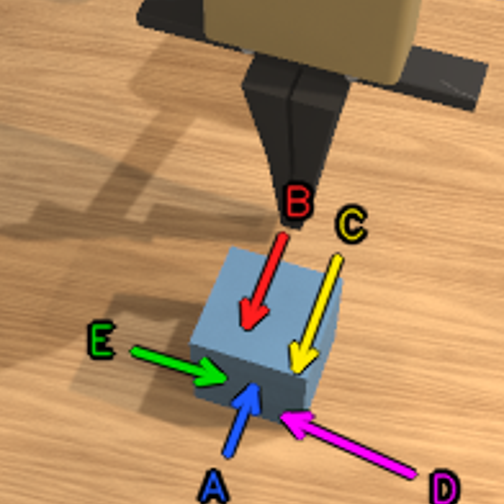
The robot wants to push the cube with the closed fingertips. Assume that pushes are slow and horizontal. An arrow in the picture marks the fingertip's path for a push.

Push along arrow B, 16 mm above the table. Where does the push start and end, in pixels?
From (283, 236) to (246, 325)

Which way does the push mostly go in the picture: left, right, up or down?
down

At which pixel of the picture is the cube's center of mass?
(266, 339)

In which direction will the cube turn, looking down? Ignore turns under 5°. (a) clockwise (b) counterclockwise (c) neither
b
